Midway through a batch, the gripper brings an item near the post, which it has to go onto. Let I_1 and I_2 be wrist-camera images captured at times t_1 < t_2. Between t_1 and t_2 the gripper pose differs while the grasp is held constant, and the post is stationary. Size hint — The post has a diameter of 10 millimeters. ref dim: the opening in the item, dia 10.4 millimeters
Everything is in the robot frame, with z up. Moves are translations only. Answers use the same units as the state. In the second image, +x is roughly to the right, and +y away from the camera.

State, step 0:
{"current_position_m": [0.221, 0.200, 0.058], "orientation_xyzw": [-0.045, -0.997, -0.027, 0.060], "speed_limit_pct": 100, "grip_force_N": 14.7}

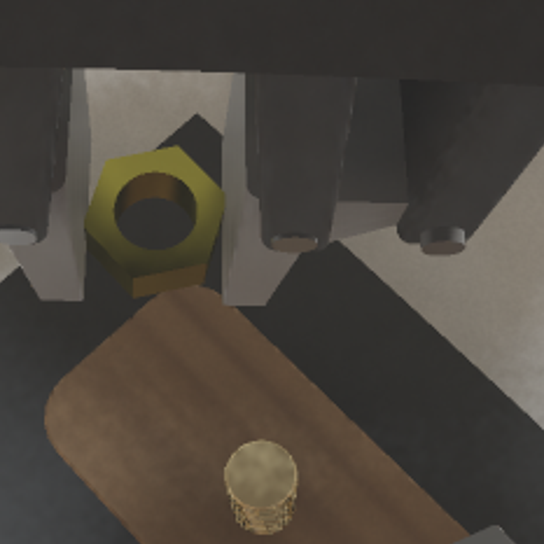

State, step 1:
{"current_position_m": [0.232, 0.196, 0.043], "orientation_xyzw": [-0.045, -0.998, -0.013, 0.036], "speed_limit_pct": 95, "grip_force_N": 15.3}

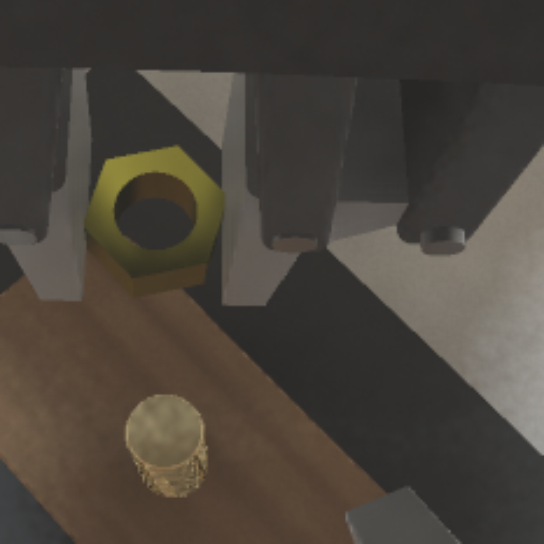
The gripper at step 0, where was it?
[0.221, 0.200, 0.058]
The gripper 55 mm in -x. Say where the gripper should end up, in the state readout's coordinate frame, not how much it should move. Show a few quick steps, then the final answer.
Now at [0.232, 0.196, 0.043]
Move by [-0.055, 0.000, 0.000]
x: 0.232 - 0.055 = 0.177
y: 0.196 + 0.000 = 0.196
z: 0.043 + 0.000 = 0.043
Final answer: [0.177, 0.196, 0.043]
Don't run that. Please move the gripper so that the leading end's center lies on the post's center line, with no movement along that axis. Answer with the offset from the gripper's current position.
[-0.001, -0.026, 0.000]
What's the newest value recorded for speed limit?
95%
